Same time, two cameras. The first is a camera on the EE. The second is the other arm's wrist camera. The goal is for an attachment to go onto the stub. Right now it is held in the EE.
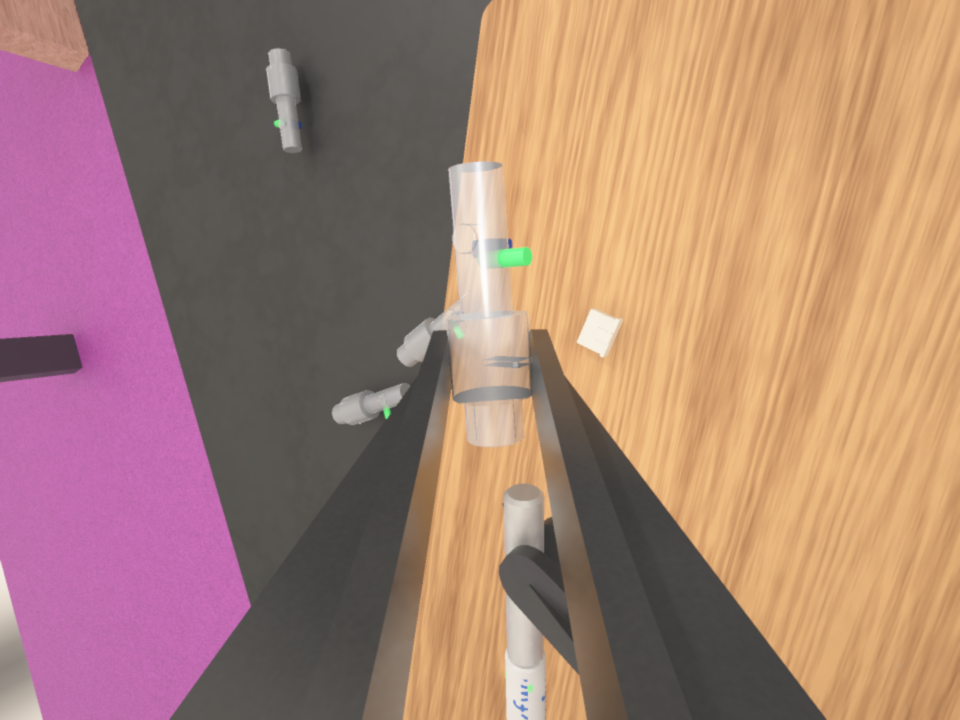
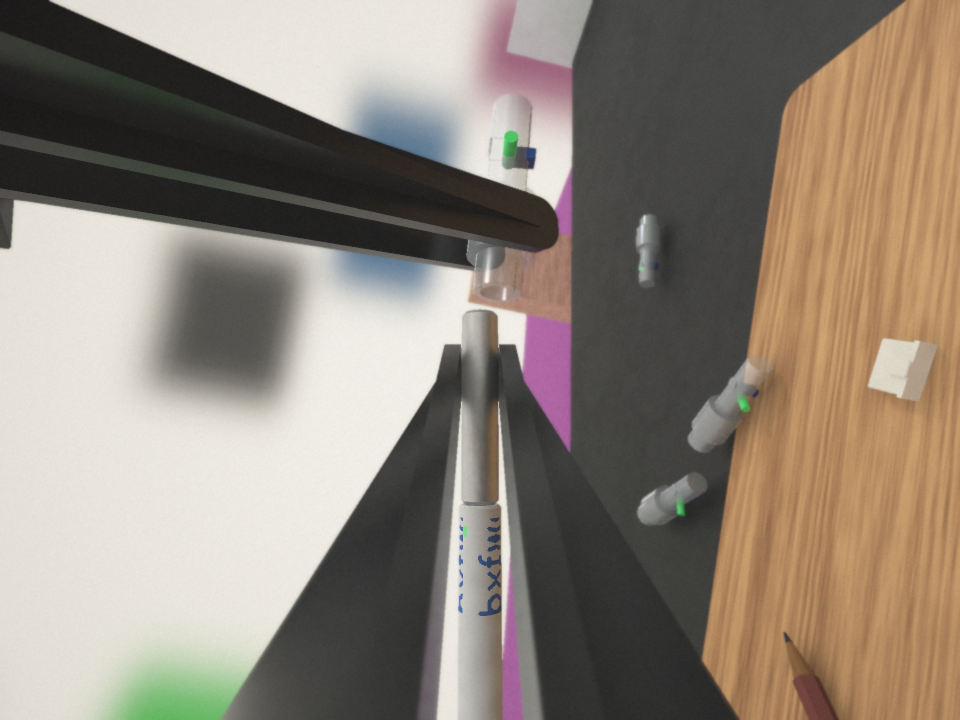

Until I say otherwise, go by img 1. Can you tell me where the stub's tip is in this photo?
(523, 492)

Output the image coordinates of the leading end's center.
(495, 438)

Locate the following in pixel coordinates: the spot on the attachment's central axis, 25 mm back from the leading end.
(488, 340)

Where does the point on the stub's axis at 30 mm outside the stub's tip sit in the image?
(522, 373)

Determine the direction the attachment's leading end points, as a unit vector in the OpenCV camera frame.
[0.08, 0.98, 0.17]

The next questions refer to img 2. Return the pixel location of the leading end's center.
(497, 293)

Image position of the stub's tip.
(480, 312)

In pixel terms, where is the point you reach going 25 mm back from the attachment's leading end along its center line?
(503, 217)

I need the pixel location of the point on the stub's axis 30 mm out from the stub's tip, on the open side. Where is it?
(480, 207)

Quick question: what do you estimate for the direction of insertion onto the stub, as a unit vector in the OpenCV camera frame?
[0.00, 0.99, -0.16]

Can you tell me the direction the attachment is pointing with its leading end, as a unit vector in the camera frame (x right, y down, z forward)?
[-0.09, 0.96, -0.28]

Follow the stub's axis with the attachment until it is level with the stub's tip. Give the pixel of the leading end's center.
(497, 322)

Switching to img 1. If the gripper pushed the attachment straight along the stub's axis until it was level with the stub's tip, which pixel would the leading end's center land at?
(496, 468)

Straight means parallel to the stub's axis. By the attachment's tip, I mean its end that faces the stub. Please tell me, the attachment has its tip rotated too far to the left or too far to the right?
Too far to the right.

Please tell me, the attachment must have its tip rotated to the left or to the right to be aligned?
To the left.

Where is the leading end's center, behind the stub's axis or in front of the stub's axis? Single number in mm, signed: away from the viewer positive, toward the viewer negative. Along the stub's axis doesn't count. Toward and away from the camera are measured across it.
+11.0

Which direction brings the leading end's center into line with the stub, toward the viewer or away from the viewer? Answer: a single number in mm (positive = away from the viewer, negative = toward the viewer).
-11.0

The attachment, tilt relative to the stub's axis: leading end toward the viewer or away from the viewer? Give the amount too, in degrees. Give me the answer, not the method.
toward, 8°
